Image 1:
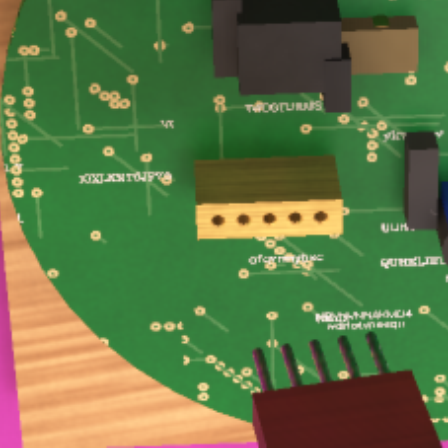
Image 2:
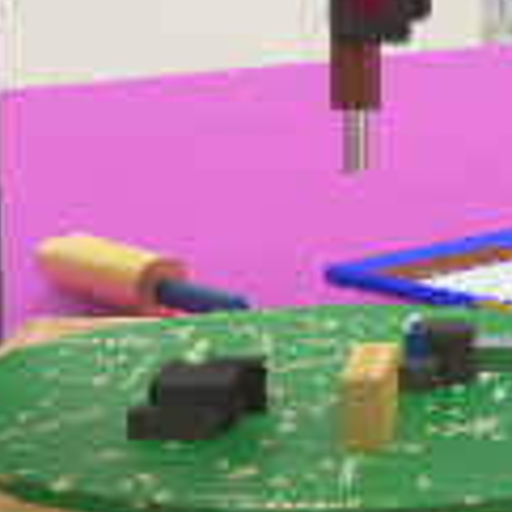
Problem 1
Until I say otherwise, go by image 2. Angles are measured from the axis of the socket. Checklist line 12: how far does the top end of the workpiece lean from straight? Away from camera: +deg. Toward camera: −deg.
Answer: 8°

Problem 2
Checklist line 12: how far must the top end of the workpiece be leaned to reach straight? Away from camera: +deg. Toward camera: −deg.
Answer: -8°

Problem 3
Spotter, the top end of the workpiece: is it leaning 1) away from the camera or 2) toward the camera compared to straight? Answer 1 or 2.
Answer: 1

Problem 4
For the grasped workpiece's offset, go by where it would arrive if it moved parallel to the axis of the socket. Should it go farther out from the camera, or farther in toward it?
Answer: Farther in toward the camera, 2.8 mm.

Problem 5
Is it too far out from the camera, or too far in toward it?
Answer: Too far out from the camera, 2.8 mm.

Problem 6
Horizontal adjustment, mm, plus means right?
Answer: 0.9 mm
